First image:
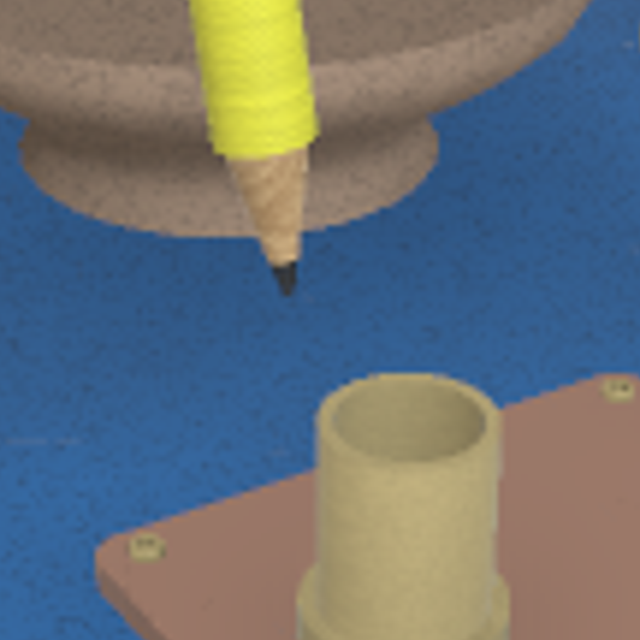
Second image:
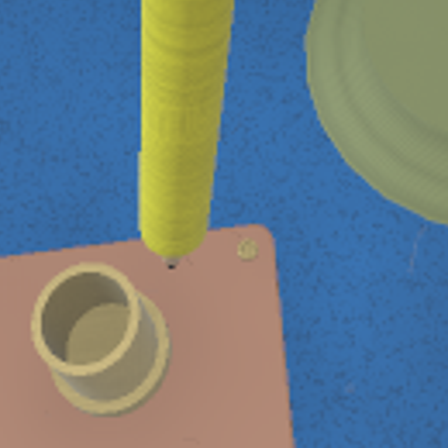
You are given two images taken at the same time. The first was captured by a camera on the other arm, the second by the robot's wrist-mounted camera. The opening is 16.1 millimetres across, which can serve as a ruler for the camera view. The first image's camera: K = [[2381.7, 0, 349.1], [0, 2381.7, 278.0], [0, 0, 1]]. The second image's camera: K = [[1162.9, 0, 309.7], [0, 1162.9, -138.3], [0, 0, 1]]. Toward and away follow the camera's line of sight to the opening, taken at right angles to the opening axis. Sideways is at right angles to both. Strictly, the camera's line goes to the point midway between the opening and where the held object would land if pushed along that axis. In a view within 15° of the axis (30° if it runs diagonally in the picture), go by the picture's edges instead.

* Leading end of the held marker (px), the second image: (171, 265)
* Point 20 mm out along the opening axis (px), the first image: (414, 251)
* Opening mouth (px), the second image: (85, 317)
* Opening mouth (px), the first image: (409, 420)
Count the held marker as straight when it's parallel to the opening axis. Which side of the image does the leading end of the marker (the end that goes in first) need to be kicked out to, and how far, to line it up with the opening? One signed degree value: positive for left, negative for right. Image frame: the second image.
-10°
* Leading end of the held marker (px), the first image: (288, 295)
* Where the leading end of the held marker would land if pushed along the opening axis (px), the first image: (288, 361)
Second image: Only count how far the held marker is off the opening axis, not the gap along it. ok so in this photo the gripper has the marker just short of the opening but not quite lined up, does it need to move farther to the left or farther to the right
farther to the left
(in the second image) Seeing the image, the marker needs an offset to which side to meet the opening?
The left
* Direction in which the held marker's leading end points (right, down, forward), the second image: [-0.11, 0.64, 0.76]
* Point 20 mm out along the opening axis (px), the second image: (61, 286)
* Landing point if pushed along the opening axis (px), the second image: (177, 278)
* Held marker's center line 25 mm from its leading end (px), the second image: (175, 206)
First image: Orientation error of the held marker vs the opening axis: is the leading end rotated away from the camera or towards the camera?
Towards
